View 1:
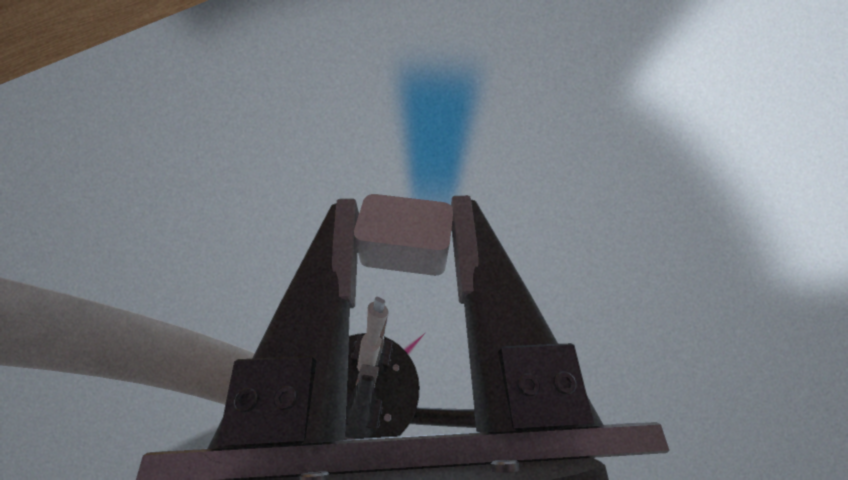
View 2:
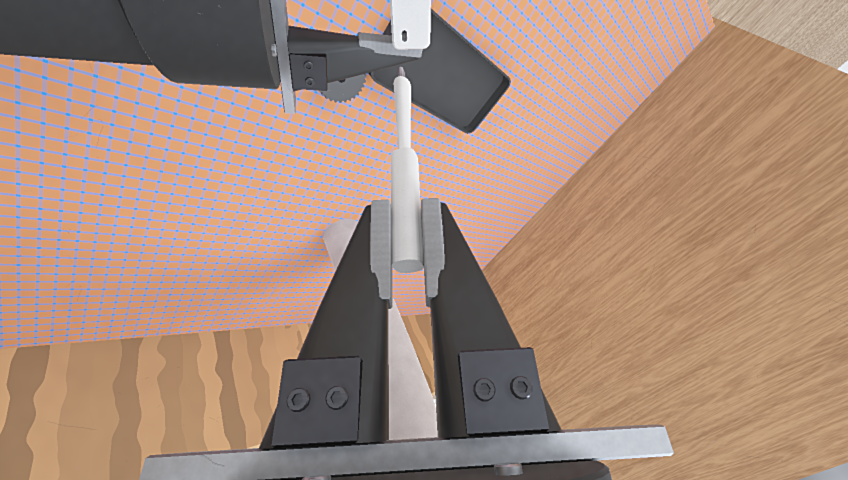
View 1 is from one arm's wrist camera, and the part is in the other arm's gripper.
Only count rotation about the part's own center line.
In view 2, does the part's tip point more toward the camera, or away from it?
Away
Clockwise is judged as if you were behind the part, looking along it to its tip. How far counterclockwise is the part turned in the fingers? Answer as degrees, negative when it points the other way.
18
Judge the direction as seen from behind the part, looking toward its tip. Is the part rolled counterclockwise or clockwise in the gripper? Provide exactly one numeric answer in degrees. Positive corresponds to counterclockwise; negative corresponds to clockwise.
18
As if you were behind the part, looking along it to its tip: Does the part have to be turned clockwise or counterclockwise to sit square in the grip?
Clockwise
